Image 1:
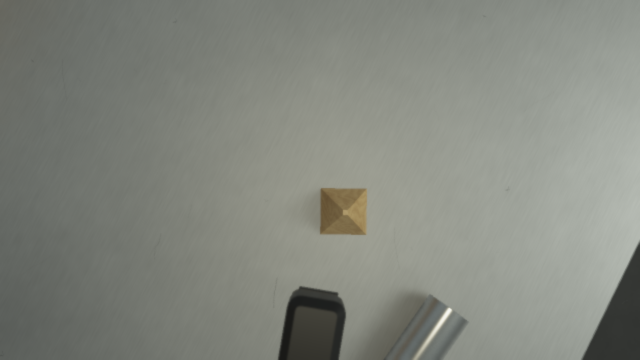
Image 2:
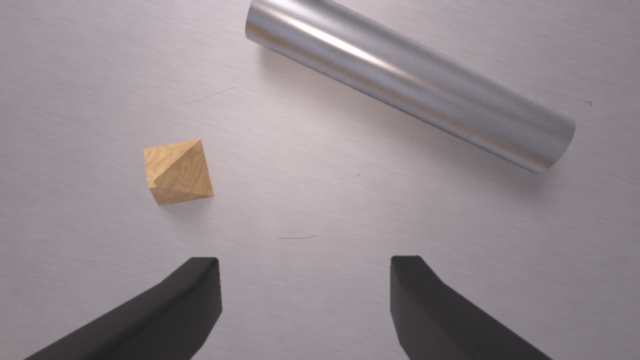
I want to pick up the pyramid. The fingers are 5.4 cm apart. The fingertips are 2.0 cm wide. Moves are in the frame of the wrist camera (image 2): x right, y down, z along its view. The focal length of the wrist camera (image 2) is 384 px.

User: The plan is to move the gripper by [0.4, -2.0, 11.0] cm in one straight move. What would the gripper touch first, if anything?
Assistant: Nothing
